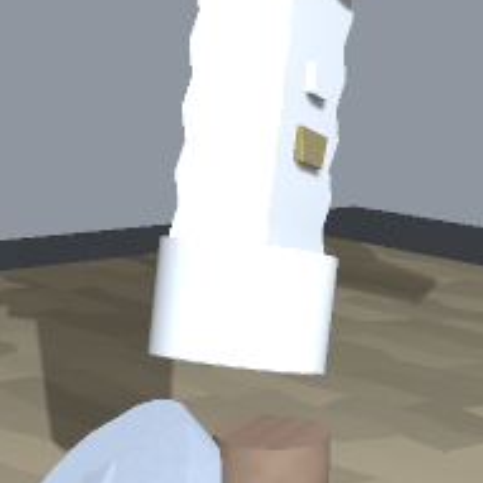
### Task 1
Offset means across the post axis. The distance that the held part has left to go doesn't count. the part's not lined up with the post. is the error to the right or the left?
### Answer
to the left

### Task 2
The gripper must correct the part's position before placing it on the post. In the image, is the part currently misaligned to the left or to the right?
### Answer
To the left

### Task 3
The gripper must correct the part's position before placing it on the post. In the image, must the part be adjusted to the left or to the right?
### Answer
To the right

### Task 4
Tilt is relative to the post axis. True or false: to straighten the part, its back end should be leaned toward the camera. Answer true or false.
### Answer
true

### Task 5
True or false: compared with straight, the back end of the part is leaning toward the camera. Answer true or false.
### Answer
false

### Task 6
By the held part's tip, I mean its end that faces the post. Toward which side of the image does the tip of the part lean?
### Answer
Left

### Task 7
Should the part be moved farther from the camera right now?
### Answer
No

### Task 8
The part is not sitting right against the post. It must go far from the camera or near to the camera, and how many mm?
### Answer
Near to the camera, by 8.7 mm.
